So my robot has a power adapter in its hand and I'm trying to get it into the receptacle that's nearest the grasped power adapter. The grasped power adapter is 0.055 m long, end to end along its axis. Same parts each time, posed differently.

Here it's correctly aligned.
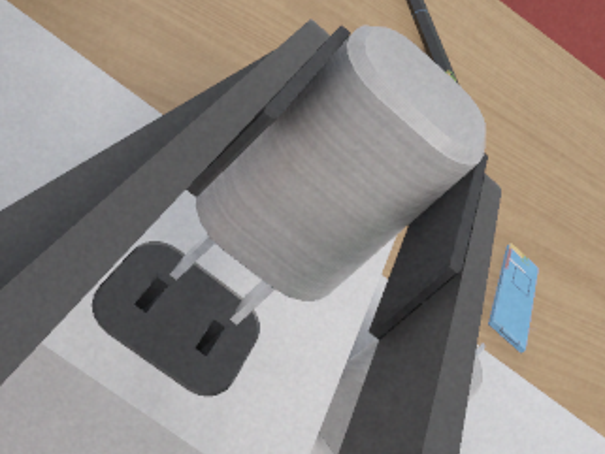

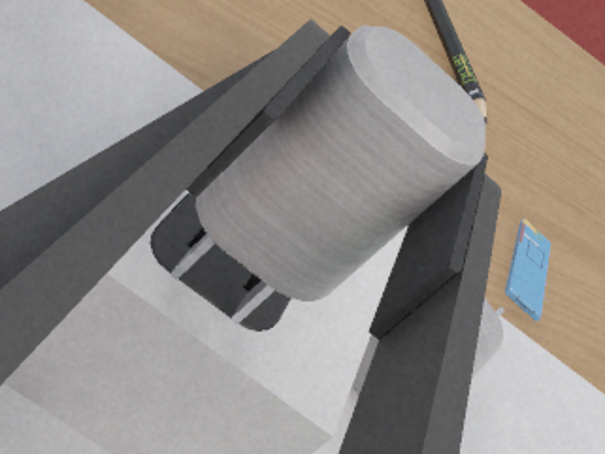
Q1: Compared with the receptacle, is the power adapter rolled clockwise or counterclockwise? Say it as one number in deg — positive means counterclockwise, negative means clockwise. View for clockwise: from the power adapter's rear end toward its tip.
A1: 0

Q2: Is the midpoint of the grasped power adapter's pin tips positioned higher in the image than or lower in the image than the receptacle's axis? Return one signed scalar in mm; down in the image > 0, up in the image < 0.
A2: 1.6

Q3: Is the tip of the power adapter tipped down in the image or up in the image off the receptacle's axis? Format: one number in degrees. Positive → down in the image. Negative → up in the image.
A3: 0

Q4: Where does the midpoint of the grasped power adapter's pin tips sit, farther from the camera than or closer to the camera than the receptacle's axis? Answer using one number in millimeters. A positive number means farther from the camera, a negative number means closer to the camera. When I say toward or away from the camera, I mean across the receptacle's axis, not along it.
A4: -10.0

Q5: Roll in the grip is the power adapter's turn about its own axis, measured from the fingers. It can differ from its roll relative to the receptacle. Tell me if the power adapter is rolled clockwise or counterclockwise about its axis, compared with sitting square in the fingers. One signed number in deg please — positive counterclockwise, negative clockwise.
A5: 0

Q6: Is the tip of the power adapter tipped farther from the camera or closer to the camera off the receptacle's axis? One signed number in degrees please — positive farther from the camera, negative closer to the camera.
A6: 0

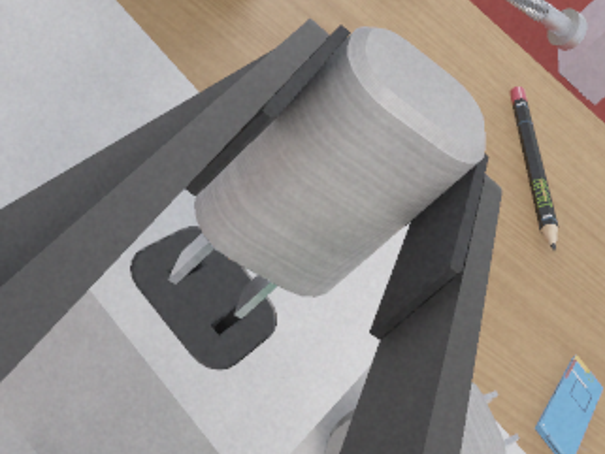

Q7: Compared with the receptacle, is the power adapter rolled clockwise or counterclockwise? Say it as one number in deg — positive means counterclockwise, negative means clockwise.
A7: 29

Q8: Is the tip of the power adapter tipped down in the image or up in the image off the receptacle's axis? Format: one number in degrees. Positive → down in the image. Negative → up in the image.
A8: 0

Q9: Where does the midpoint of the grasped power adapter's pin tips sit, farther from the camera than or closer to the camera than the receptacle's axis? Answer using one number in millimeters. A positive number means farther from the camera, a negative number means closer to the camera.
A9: -10.8

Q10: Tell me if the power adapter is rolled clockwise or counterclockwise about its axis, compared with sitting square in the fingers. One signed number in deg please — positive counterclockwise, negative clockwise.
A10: 11

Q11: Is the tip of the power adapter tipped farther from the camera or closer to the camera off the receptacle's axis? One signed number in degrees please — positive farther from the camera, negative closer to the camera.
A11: 0

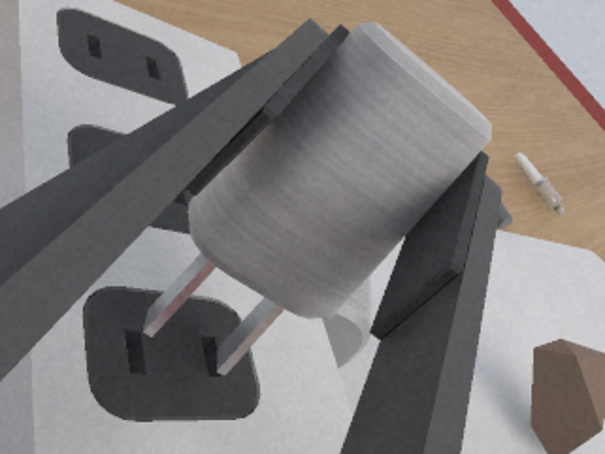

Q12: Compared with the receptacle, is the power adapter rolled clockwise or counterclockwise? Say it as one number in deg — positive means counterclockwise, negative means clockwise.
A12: -26

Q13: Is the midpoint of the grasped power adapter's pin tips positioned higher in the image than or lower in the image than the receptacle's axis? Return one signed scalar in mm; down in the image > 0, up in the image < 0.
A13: 0.0

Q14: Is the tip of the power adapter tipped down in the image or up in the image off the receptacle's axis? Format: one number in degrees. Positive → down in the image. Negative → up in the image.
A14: 3

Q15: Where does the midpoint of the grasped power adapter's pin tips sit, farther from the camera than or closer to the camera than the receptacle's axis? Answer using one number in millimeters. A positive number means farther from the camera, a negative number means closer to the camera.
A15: 0.0

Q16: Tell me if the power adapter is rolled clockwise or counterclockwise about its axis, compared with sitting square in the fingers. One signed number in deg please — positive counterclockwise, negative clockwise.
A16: 11

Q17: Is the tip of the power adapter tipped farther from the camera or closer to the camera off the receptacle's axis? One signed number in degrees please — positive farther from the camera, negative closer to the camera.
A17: -14

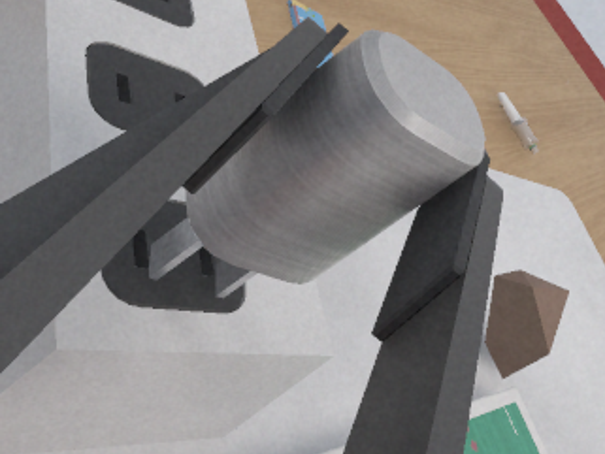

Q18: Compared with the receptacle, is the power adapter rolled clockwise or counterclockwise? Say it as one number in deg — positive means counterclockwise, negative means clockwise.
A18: -9

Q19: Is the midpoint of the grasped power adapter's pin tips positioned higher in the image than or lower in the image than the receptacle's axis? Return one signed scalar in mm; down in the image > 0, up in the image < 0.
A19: 4.0

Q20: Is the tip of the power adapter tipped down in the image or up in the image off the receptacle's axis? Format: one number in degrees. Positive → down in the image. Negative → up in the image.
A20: -2

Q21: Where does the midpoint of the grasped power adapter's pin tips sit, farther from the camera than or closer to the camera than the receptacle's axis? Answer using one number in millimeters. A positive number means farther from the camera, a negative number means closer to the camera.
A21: -2.8

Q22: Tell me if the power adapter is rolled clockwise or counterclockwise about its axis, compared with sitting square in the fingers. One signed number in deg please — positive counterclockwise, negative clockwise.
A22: 31

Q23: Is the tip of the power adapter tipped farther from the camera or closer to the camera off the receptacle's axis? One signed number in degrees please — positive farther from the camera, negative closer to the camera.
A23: 1

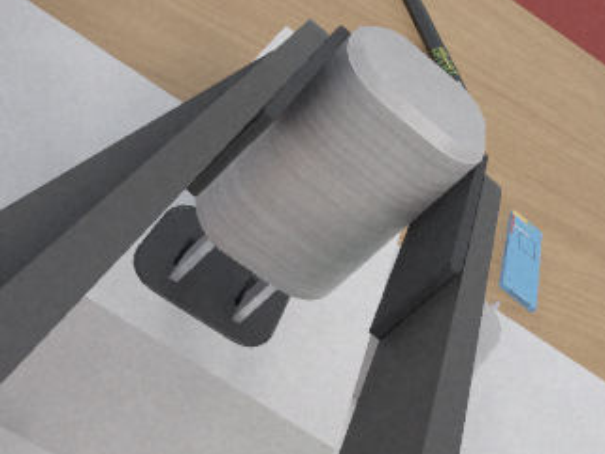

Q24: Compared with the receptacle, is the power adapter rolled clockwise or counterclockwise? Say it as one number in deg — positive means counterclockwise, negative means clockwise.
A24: 1

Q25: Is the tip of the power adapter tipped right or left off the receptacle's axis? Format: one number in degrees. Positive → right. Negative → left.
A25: -2

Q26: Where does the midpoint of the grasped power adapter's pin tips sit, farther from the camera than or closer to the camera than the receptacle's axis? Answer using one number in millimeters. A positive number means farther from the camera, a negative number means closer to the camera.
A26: -5.2

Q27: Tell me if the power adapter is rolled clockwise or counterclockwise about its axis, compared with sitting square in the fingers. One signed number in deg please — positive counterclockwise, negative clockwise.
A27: 4

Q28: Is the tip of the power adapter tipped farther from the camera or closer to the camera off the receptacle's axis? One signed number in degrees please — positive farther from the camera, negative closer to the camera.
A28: 1

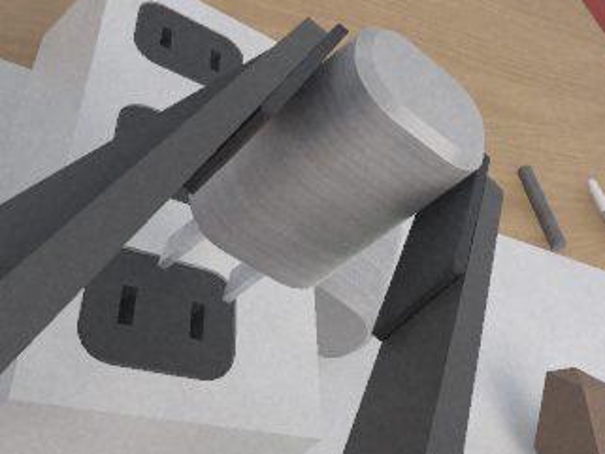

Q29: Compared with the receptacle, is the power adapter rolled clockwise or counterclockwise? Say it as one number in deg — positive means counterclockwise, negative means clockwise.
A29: -13

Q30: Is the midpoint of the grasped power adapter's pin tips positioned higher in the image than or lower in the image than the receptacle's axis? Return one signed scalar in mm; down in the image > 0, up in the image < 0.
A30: -1.6

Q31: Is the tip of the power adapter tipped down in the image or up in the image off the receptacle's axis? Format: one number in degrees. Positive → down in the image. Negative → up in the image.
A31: -3

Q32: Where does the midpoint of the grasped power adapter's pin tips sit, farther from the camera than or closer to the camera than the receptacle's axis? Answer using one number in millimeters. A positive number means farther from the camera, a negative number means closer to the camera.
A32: 1.9

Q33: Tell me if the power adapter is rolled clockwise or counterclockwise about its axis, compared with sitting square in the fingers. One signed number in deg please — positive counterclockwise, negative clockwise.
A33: 15

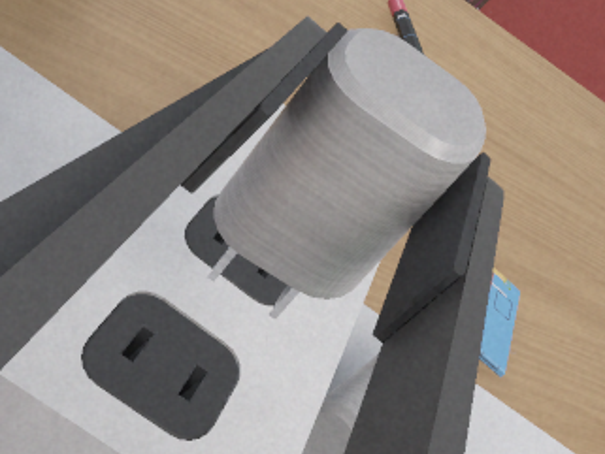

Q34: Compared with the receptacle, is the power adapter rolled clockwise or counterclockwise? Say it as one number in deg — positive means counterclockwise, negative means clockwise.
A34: 0

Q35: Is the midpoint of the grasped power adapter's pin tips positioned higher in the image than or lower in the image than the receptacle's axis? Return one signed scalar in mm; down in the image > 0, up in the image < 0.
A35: 0.0

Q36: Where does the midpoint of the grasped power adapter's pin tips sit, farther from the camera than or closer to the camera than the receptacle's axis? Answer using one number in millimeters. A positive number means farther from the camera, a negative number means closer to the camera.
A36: 0.3

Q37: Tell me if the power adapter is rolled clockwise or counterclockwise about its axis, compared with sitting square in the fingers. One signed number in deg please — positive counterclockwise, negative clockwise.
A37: 0

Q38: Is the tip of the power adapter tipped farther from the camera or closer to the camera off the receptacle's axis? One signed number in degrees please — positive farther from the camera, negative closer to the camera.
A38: 8
